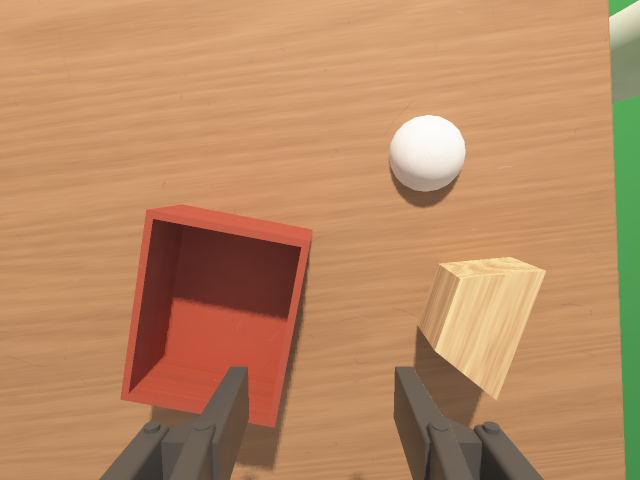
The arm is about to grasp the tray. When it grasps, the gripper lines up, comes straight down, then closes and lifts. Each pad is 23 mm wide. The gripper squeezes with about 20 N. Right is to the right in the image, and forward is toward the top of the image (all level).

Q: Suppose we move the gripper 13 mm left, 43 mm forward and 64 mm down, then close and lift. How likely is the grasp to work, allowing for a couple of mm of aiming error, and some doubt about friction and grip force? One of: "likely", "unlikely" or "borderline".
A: likely

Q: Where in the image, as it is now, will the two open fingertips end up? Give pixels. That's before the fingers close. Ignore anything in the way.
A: [243, 261] and [352, 261]

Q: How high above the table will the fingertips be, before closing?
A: 41 mm

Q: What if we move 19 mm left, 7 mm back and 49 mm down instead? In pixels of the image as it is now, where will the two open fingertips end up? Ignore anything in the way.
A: [228, 359] and [341, 359]

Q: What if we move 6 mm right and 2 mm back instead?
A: [264, 398] and [409, 398]
